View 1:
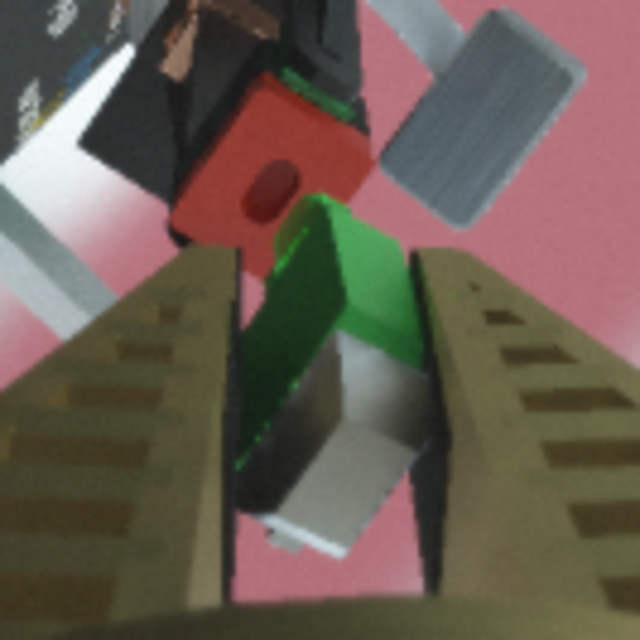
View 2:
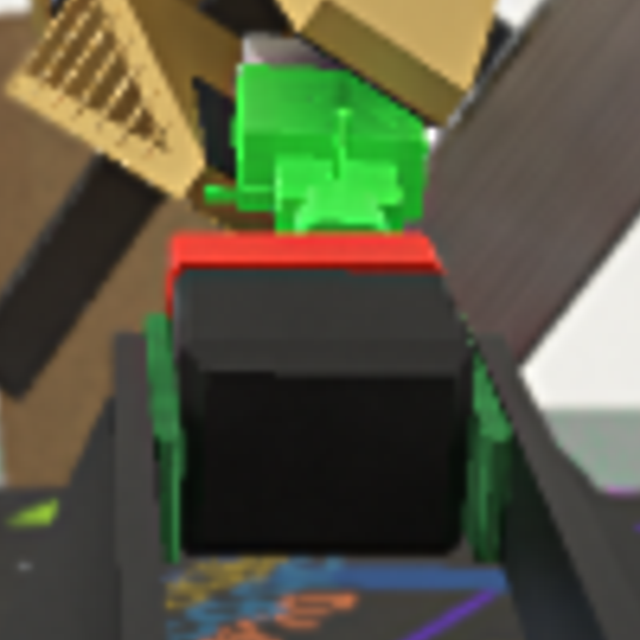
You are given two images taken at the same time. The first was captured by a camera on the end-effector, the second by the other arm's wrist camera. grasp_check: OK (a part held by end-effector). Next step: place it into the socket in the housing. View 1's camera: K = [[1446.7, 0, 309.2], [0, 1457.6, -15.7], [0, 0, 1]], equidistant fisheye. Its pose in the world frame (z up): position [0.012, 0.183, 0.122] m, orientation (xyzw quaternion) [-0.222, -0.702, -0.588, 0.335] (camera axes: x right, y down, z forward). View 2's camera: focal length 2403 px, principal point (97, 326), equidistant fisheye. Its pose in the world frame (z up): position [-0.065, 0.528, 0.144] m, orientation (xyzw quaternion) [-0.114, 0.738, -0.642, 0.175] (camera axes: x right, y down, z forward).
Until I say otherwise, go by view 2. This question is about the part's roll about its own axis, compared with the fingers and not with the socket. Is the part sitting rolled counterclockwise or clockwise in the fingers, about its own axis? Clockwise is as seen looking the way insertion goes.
Clockwise

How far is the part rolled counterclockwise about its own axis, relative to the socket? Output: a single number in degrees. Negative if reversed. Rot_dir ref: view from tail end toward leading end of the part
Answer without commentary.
3

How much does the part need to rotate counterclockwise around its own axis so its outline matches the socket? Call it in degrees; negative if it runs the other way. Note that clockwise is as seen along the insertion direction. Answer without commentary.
-3

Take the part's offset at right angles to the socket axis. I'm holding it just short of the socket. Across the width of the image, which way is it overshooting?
To the right.

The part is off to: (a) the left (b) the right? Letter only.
b

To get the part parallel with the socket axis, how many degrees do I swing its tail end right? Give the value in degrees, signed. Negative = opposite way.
-3

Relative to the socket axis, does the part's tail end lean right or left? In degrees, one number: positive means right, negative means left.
3
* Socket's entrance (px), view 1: (271, 192)
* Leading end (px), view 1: (302, 225)
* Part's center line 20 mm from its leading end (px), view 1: (316, 310)
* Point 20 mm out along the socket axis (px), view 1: (268, 264)
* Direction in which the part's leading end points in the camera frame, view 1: [-0.07, -0.22, 0.97]
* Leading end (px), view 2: (344, 243)
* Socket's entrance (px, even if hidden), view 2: (297, 333)
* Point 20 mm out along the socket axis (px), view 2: (277, 249)
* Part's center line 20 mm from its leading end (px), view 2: (331, 166)
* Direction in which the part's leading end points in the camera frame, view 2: [-0.04, 0.40, -0.92]
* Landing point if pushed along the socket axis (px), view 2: (371, 330)
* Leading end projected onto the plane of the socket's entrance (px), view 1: (301, 155)

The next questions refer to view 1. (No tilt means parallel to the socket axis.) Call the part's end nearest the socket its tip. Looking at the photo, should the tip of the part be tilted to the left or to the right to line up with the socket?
To the right.

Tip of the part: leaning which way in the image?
Left
